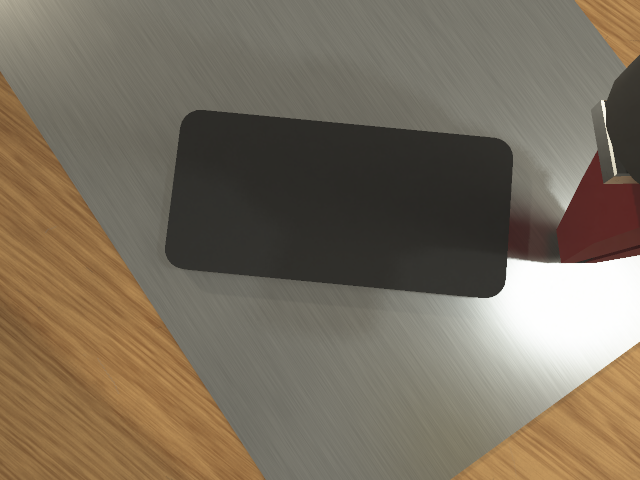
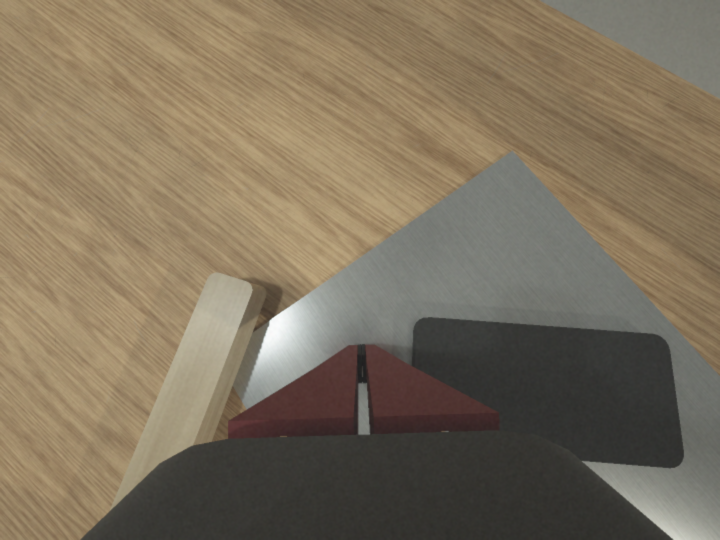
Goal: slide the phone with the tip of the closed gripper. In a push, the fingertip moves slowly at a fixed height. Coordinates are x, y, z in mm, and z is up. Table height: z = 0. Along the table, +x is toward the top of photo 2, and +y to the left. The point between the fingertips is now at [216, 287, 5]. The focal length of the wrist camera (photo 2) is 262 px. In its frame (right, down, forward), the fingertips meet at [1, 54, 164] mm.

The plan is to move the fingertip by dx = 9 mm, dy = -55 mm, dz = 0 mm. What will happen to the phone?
It slides, and turns clockwise by about 5° (seen from above).

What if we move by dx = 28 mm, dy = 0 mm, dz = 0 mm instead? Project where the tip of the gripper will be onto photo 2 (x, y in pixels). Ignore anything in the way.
[361, 311]

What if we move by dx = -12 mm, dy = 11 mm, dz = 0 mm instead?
[343, 377]

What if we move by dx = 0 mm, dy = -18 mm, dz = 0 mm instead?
[390, 356]

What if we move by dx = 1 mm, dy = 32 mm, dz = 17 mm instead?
[304, 359]
